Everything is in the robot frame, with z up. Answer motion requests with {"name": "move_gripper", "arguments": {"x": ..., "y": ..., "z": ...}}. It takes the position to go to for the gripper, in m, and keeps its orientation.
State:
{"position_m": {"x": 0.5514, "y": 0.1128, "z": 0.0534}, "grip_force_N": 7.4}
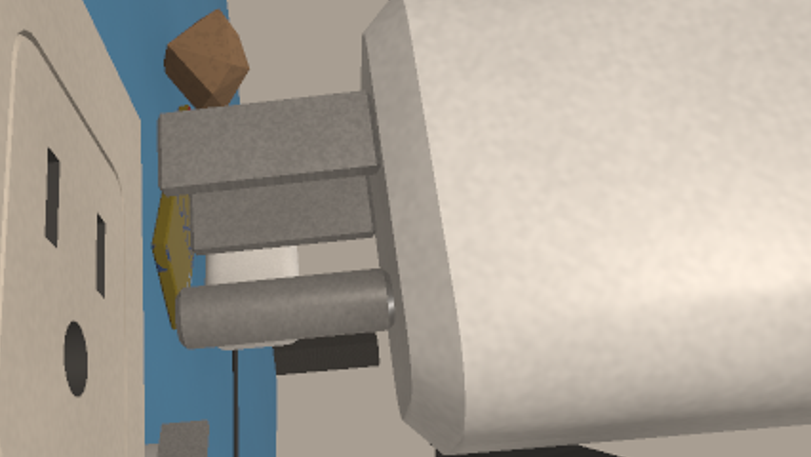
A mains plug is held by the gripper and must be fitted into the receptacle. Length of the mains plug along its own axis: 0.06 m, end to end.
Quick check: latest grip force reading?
7.4 N
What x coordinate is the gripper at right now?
0.5514
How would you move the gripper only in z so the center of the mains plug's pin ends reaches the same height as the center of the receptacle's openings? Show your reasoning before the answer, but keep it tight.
Now at {"x": 0.5514, "y": 0.1128, "z": 0.0534}
Move by {"x": 0.0000, "y": 0.0000, "z": -0.0084}
x: 0.5514 + 0.0000 = 0.5514
y: 0.1128 + 0.0000 = 0.1128
z: 0.0534 - 0.0084 = 0.0450
Answer: {"name": "move_gripper", "arguments": {"x": 0.5514, "y": 0.1128, "z": 0.0450}}
